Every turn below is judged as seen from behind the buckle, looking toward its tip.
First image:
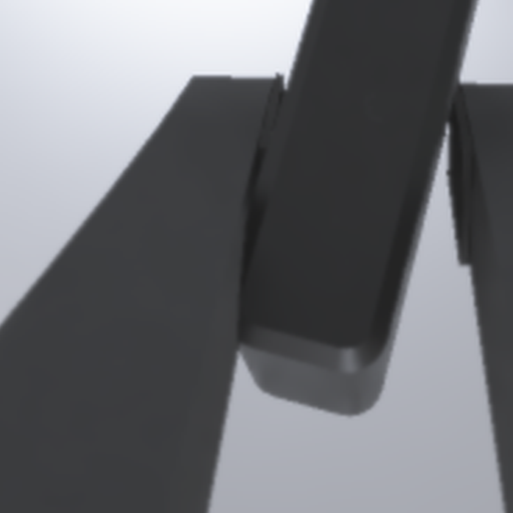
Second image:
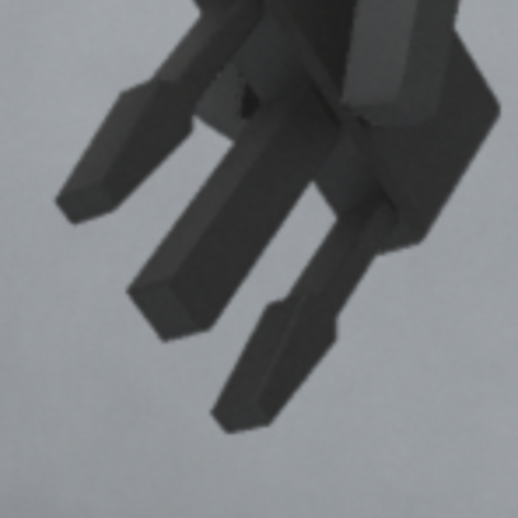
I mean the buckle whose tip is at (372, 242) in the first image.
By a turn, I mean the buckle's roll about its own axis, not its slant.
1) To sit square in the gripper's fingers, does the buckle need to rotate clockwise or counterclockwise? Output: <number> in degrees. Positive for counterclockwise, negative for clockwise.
13
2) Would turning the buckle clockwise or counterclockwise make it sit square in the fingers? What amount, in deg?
Counterclockwise, 13°
